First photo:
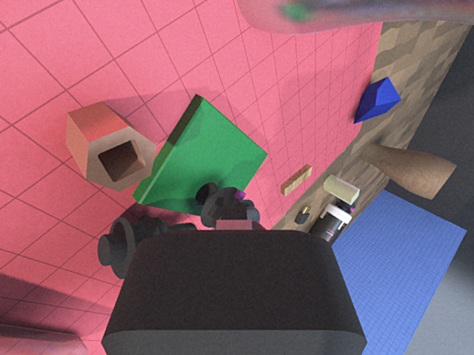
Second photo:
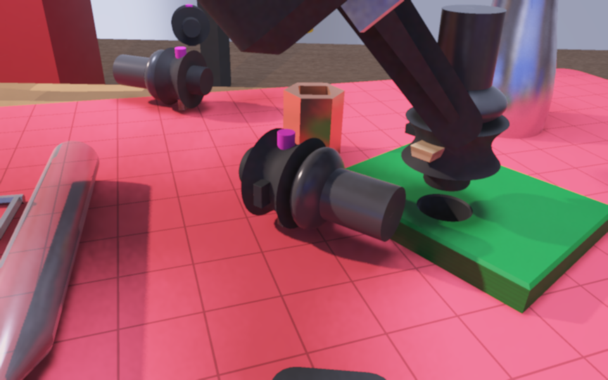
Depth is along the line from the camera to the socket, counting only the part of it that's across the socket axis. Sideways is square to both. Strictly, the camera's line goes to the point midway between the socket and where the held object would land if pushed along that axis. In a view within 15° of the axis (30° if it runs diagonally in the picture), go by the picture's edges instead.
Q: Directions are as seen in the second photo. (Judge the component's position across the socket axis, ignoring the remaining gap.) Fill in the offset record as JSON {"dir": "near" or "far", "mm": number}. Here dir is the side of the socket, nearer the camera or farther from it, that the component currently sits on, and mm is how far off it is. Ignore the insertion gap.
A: {"dir": "far", "mm": 1.1}

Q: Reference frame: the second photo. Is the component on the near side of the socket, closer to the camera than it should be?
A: No

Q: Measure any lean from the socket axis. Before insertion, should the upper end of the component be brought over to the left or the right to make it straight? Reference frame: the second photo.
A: right

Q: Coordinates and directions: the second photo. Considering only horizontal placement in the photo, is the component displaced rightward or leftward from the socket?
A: It's displaced leftward.
